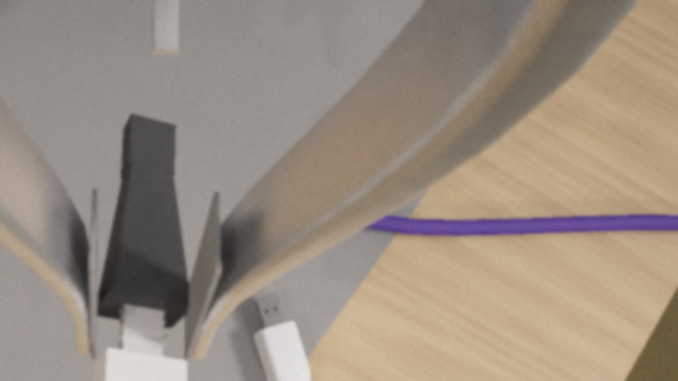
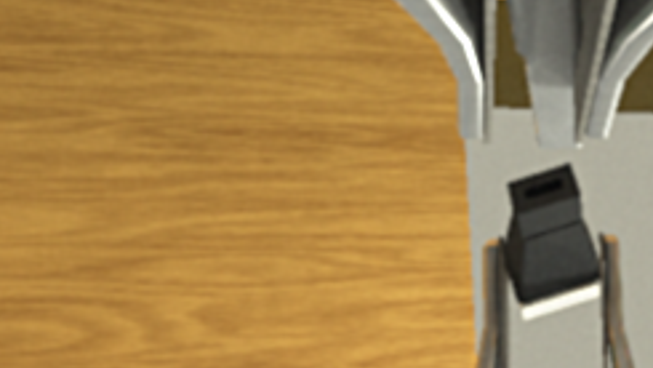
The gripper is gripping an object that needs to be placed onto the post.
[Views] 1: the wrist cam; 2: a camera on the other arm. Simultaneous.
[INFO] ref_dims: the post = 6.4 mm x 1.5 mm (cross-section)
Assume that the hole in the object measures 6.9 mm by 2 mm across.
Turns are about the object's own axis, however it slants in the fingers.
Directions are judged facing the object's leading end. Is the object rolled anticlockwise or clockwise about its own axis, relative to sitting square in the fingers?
anticlockwise

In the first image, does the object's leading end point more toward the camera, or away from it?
away
